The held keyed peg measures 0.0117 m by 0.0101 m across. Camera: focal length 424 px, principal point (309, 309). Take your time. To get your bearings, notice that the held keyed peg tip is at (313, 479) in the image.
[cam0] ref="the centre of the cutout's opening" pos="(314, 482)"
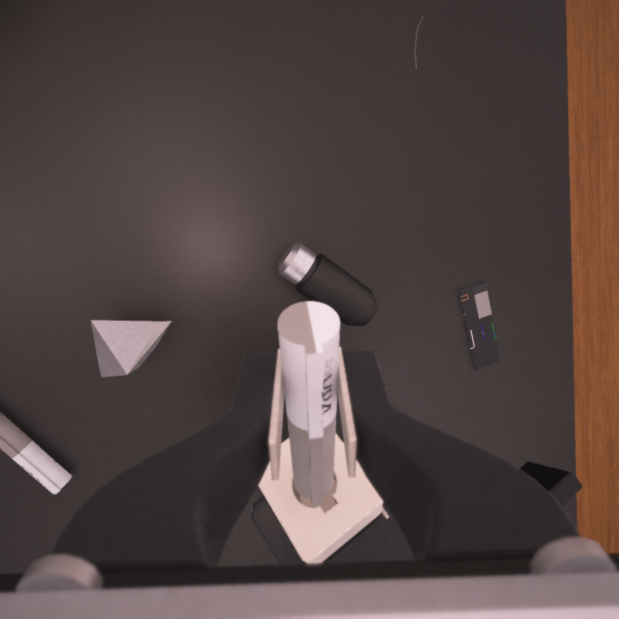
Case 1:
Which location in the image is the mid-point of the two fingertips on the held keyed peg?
(309, 363)
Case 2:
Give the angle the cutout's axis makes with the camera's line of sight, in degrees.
14.0 degrees
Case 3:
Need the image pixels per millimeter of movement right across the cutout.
3.9
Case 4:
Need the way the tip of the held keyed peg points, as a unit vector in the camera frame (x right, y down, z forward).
[0.02, 0.72, 0.69]
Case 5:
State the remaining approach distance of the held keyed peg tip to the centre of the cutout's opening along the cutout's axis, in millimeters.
Unclear from nearly end-on: roughly 0 to 8 mm. A side view would settle it.
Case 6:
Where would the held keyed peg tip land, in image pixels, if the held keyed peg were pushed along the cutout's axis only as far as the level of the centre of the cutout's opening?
(314, 481)
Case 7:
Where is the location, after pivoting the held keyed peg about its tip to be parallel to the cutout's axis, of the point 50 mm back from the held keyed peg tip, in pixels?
(275, 403)
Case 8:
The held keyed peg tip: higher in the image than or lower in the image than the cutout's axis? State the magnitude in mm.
0 mm
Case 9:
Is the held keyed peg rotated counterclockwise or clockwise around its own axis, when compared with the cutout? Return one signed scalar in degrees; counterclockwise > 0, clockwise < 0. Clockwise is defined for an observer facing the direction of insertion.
-26.1
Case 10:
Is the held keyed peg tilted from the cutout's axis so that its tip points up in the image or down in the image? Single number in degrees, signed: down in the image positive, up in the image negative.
11.9
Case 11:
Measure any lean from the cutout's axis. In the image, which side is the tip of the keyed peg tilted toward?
Left
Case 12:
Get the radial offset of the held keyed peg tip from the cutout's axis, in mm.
0 mm
